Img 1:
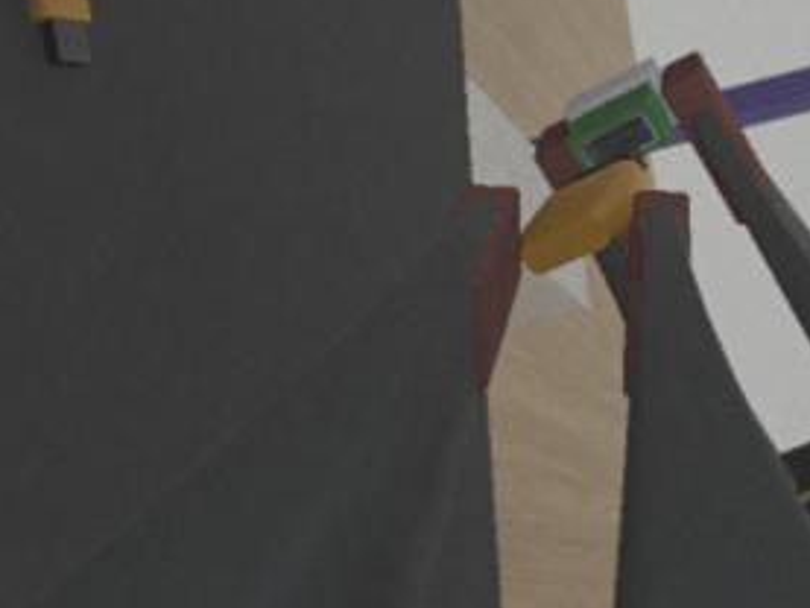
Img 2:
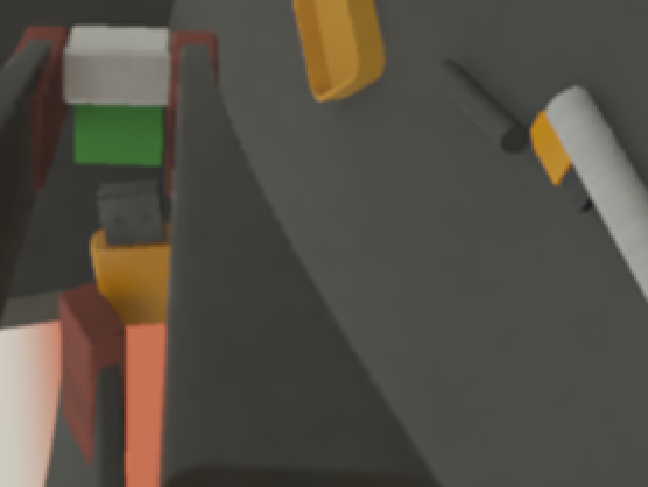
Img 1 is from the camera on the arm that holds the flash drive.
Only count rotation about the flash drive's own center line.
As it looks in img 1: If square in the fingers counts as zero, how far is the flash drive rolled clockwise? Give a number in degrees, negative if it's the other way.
-30

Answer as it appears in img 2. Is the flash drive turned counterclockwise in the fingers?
No

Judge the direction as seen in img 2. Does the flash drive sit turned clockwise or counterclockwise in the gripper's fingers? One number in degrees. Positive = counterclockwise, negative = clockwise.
-30

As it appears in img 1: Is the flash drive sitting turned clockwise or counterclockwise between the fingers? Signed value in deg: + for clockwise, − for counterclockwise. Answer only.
-30
